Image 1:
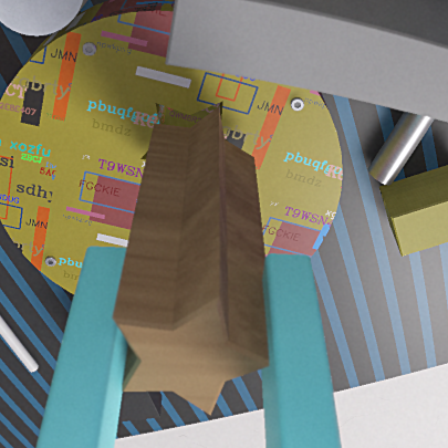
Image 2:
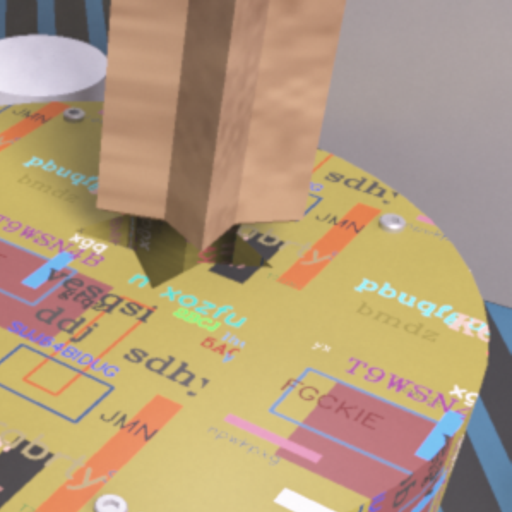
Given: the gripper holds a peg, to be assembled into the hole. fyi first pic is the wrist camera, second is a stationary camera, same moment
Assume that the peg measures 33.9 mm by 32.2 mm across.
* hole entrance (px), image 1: (191, 142)
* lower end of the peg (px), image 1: (199, 153)
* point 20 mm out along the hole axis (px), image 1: (189, 172)
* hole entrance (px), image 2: (178, 231)
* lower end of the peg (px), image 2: (197, 201)
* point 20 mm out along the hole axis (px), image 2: (190, 126)
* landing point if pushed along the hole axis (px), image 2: (193, 236)
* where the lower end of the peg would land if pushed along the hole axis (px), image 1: (199, 143)
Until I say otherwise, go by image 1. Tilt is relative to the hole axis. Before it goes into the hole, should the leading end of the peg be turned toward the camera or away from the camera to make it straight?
toward
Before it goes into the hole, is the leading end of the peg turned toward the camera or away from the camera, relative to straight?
away
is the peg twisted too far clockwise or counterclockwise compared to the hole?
counterclockwise
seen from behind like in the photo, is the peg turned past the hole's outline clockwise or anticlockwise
anticlockwise
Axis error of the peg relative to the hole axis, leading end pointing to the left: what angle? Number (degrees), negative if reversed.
0
